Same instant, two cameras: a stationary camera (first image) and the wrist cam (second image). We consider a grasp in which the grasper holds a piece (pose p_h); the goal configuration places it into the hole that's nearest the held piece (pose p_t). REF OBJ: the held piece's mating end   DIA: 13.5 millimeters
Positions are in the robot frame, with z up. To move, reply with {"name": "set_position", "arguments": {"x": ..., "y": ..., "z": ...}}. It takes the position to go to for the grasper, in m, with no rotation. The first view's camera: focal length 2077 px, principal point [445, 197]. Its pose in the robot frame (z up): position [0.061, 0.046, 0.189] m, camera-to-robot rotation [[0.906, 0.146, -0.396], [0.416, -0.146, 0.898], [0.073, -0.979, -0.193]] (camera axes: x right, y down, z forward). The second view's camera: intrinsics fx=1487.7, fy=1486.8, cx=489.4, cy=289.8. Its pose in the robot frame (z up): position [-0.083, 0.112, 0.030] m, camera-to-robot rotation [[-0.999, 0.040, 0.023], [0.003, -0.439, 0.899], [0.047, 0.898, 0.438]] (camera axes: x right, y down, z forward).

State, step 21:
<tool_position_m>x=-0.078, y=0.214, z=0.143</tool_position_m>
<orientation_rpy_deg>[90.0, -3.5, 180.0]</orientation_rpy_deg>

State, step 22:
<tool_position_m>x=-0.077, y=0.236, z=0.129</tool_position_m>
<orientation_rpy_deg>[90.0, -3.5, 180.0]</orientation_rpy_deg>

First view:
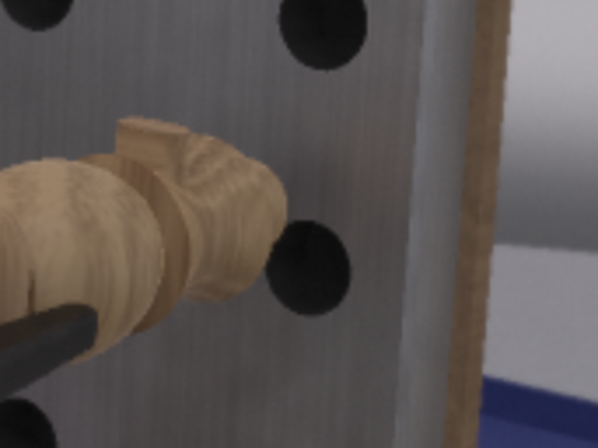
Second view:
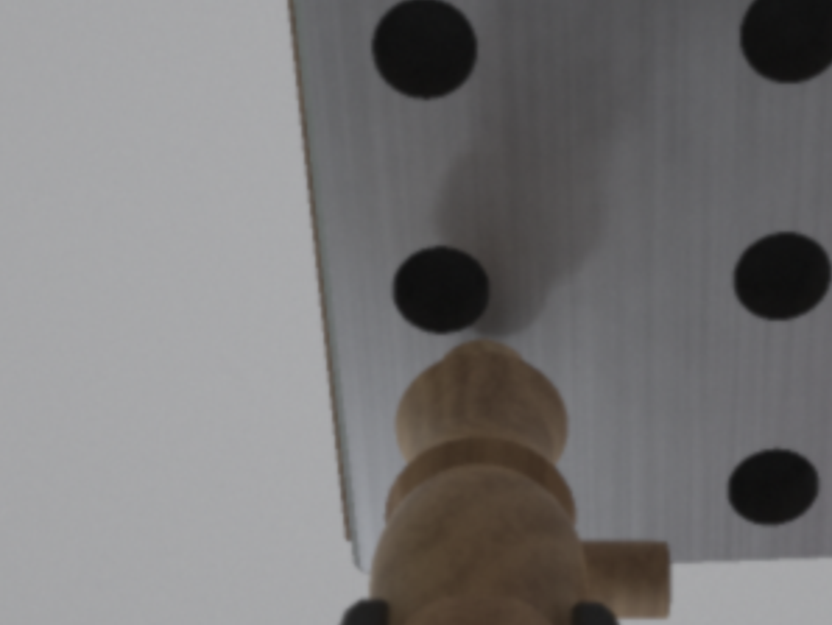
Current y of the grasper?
0.236 m
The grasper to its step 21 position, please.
{"name": "set_position", "arguments": {"x": -0.078, "y": 0.214, "z": 0.143}}
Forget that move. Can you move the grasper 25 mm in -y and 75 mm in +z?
{"name": "set_position", "arguments": {"x": -0.077, "y": 0.211, "z": 0.204}}
